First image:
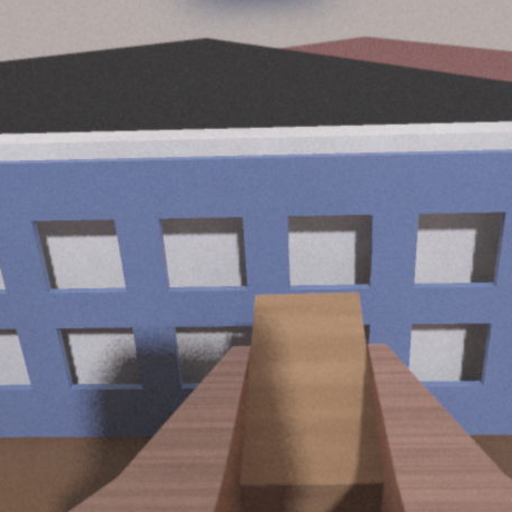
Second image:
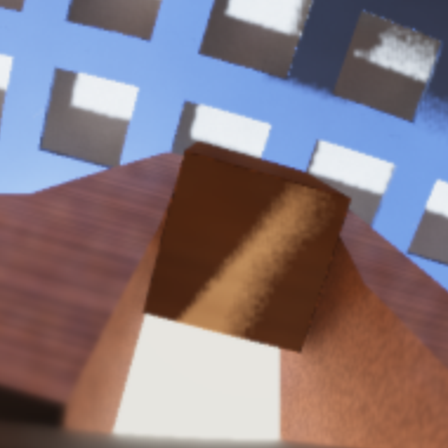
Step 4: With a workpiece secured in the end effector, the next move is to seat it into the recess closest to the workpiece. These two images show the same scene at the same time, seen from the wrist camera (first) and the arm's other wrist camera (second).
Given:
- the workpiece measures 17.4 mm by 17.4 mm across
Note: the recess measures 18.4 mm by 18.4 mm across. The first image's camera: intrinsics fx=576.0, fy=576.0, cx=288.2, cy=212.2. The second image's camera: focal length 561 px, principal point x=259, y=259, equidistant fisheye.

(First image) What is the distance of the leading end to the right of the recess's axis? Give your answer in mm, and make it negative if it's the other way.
-5.1
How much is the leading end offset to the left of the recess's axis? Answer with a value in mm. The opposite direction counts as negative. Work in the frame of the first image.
+5.1
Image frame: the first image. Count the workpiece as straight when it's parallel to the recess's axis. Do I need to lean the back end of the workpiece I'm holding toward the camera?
Yes.
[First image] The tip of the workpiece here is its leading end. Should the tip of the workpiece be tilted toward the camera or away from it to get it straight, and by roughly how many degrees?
Away from the camera, 11.7°
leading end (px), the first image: x=308, y=329
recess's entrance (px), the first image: x=330, y=253
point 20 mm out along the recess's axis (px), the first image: x=334, y=302
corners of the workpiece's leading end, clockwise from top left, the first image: x=255, y=294, x=358, y=291, x=356, y=361, x=262, y=363
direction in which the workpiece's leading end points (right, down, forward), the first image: [0.01, -0.58, 0.82]
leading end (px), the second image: x=236, y=207
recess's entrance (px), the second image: x=215, y=154
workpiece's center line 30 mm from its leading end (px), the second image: x=243, y=249
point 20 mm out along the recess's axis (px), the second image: x=209, y=183
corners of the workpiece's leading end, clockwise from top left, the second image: x=198, y=140, x=304, y=170, x=272, y=272, x=169, y=245
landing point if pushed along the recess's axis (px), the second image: x=239, y=161
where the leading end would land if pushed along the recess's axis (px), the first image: x=307, y=253
